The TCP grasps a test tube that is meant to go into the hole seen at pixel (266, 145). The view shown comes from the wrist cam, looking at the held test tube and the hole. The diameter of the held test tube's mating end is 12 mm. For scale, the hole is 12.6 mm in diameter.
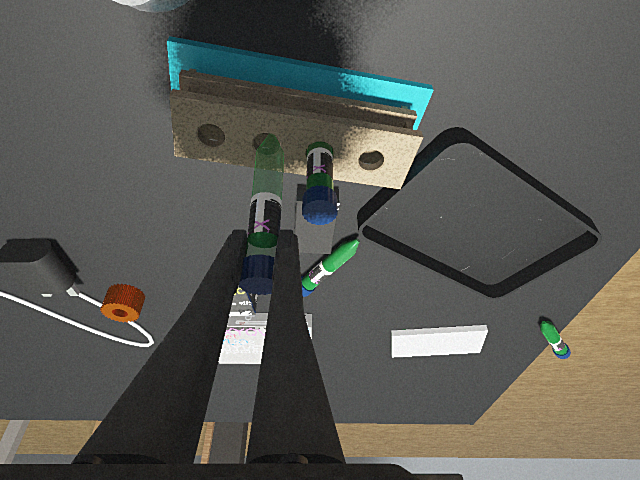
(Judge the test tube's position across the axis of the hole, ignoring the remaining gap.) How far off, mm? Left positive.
-1.8 mm
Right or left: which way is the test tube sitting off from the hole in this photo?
right
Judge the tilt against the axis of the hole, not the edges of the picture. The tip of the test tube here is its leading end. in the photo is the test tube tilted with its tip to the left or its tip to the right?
left
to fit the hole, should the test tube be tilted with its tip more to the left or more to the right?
right
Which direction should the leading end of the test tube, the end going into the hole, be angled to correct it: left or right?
right
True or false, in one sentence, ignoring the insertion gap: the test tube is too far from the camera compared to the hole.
False, it is not too far from the camera.
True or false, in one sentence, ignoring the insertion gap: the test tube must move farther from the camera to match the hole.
True, it must move farther from the camera.
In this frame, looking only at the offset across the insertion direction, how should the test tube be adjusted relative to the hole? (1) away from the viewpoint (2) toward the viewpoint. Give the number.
1
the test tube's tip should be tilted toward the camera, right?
no
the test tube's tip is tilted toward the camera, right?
yes
